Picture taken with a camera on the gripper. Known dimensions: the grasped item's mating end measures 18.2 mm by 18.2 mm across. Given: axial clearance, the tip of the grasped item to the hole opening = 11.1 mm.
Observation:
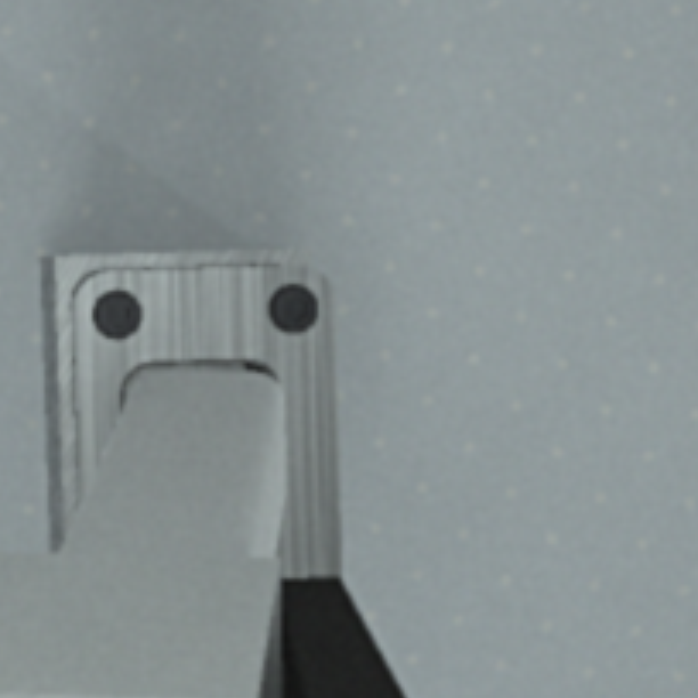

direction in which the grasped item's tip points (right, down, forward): [0.16, -0.32, 0.93]
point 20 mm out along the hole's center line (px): (216, 458)
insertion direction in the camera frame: [-0.03, -0.05, 1.00]
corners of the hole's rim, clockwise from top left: (123, 367), (275, 362), (279, 512), (128, 518)

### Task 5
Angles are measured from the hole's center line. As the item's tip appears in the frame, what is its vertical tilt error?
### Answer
Tip tilted up

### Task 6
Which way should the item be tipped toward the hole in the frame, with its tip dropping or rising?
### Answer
dropping

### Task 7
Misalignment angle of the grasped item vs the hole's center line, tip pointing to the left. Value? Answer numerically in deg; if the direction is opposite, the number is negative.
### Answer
-11

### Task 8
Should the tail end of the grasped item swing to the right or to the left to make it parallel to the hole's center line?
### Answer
right
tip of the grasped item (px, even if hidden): (209, 440)

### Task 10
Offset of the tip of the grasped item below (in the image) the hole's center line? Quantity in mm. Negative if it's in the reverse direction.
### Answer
-1.2

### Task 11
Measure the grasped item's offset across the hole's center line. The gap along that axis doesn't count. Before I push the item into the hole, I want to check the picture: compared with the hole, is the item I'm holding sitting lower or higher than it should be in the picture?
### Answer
higher
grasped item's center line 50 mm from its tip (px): (151, 637)
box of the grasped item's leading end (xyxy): [141, 377, 276, 502]
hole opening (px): (201, 440)
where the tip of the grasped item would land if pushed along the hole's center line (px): (201, 431)
